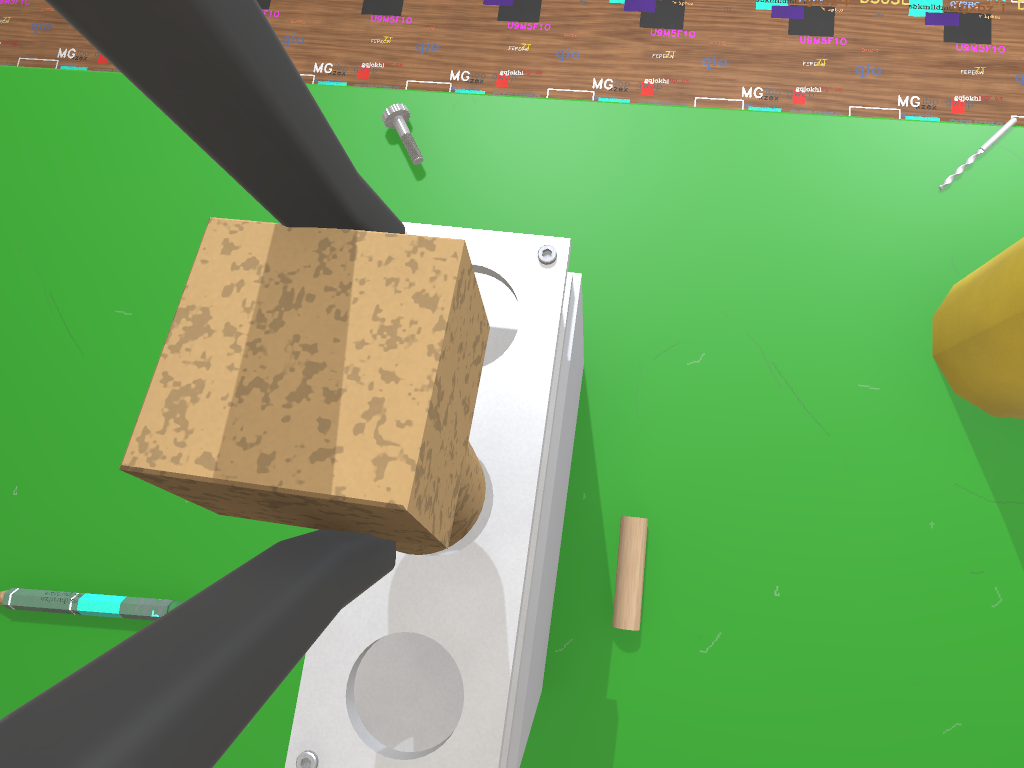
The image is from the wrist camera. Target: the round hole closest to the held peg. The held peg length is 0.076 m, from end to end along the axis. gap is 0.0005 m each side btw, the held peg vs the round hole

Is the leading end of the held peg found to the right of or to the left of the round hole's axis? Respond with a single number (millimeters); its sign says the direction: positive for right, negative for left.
1.8

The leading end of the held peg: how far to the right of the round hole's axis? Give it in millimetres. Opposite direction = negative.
1.8

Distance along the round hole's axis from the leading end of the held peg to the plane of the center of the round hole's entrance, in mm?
Hard to tell when looking along the axis: roughly 16 to 36 mm. A look from the side would settle it.
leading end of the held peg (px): (422, 490)
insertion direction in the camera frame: [0.09, 0.19, 0.98]
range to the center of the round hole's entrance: 19.3 cm
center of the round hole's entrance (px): (436, 497)
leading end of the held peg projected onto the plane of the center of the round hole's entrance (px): (443, 495)
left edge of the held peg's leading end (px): (360, 490)
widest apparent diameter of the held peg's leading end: 130 px
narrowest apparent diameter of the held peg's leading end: 120 px

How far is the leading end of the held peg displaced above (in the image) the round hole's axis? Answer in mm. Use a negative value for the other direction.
0.4

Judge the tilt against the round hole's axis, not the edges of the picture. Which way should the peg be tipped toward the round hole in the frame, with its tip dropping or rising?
rising
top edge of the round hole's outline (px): (437, 439)
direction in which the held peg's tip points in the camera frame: [0.09, 0.37, 0.92]
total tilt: 11°
